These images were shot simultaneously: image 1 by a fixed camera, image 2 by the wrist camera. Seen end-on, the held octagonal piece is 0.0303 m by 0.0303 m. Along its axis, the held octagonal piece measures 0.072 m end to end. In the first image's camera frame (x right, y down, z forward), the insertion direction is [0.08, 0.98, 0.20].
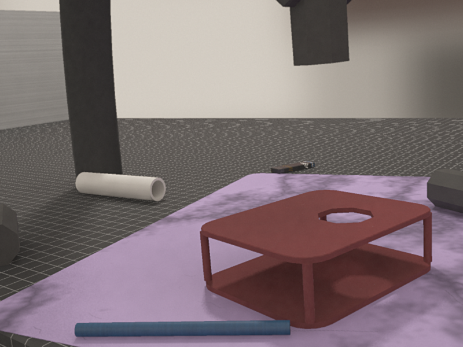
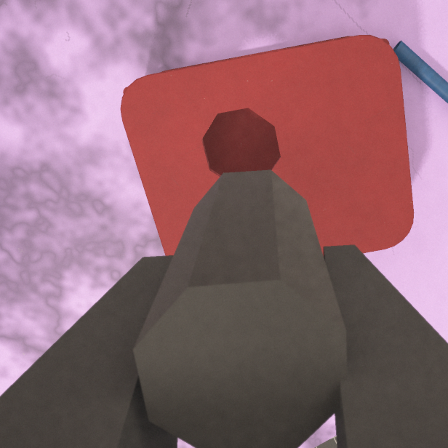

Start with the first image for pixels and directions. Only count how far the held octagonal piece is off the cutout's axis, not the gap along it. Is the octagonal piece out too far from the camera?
No
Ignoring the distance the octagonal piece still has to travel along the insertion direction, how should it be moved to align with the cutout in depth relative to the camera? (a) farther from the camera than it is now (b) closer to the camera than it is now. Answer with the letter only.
a
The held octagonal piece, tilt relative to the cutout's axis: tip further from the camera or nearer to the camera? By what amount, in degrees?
2.0° further
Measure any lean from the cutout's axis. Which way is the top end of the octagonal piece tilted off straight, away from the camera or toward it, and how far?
Toward the camera, 2.0 degrees
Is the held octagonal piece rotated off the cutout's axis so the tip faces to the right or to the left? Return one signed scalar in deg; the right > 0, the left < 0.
0.9
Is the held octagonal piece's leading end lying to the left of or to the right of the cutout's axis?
left
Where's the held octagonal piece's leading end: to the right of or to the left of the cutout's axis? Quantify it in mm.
9.7 mm left
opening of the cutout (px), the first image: x=345, y=215
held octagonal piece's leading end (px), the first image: x=321, y=62
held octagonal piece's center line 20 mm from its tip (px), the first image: x=319, y=26
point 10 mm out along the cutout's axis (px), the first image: x=344, y=198
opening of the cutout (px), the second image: x=241, y=148
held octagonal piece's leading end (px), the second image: x=252, y=226
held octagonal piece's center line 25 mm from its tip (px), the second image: x=251, y=259
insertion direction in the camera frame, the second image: [-0.06, -0.42, 0.91]
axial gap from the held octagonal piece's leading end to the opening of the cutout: 89.5 mm
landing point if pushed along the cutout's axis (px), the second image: x=262, y=159
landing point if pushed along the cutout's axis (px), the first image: x=328, y=216
